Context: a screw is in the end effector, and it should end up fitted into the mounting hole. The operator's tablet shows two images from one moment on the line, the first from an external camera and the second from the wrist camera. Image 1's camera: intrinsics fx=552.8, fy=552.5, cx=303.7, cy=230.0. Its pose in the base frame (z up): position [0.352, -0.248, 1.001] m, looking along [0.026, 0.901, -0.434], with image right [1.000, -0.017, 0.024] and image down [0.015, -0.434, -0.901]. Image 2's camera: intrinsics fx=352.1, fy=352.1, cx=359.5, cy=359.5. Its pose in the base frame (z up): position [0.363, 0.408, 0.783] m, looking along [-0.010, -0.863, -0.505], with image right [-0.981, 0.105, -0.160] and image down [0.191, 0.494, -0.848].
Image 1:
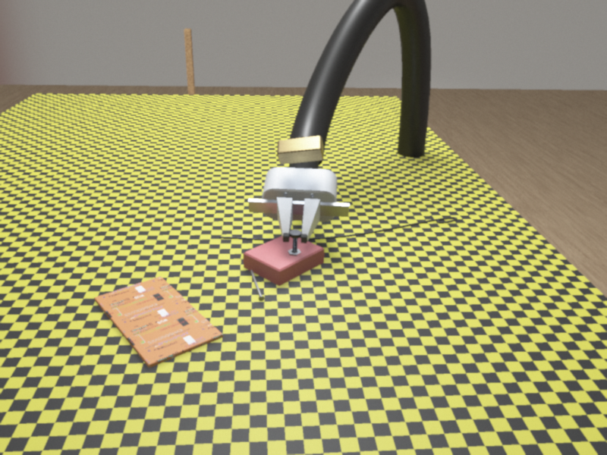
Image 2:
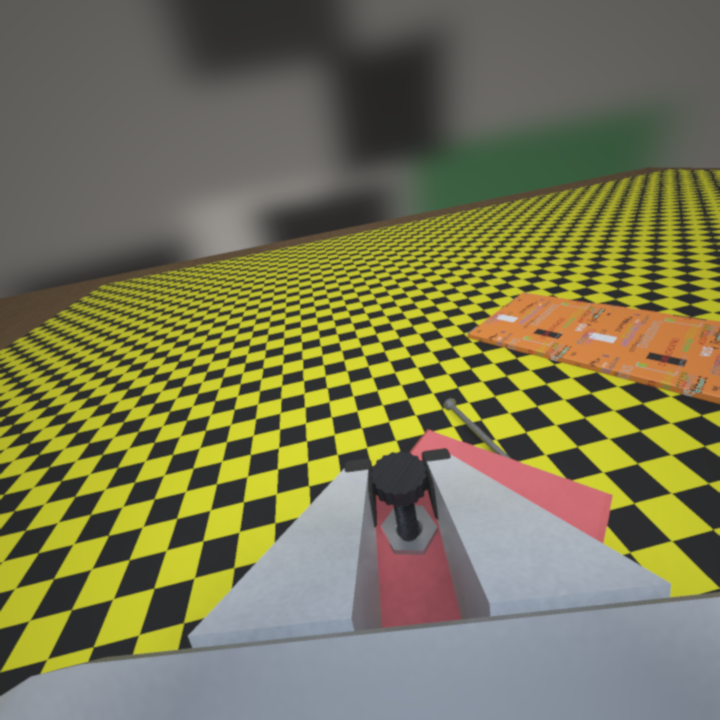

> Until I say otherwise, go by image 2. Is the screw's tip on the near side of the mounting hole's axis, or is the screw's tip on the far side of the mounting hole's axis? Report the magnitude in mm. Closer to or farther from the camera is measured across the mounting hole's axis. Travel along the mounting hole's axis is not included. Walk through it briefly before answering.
Image 2: lower end at [408, 532], mounting hole at [408, 526]
Image 1: lower end at [294, 250], mounting hole at [294, 251]
Let g be the gap along the axis, d the offset away from image 2's camera, and s the offset to the right in image 2
s ≈ -0.3 mm
In image 2 it looks -1.6 mm out along the axis: 0.55 g + 0.83 d = -1.6
In image 1 it looks 1.2 mm out along the axis: 0.88 g - 0.47 d + 0.04 s = 1.2
Solving: g = 0.3 mm, d = -2.1 mm
Answer: near side, 2.1 mm
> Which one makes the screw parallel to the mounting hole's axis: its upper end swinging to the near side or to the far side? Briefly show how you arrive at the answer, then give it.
Lower end at [408, 532]
20 mm back along its center line: [400, 484]
If it were straight, that would be at [401, 486]
The difference has a component of 1.9 px to the far side
At about 3.17 px/mm, that's 1.9 / 3.17 = 0.6 mm
Its upper end leans asin(0.6 / 20) = 2° that way, so its lower end points to the near side
Answer: near side
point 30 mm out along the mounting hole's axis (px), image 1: [294, 229]
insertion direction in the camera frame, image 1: [-0.02, 0.90, 0.43]
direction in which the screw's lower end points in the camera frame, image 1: [-0.04, 0.89, 0.46]
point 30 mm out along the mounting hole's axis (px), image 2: [397, 453]
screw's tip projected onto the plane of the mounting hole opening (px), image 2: [408, 533]
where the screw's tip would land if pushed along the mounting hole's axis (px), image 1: [294, 250]
